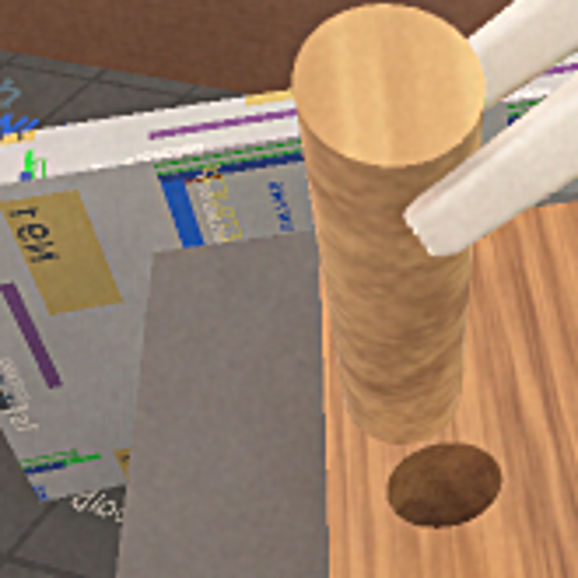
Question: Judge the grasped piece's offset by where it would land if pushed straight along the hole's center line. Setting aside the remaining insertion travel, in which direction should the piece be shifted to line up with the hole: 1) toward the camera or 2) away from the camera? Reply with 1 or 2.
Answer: 1
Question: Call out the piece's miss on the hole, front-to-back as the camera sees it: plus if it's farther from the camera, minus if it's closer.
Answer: +2.9 mm
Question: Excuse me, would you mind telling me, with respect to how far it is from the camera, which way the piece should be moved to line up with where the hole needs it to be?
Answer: Nearer the camera
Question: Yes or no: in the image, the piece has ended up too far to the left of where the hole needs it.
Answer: Yes
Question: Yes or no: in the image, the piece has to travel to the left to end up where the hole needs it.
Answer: No
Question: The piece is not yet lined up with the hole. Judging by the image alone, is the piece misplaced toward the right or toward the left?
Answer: Toward the left
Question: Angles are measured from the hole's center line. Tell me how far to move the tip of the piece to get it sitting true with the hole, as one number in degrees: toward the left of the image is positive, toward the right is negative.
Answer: -4°
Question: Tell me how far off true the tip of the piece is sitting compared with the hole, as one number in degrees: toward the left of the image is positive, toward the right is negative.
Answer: 4°
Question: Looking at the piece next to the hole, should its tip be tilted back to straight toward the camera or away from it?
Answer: Its tip should be tilted back toward the camera.
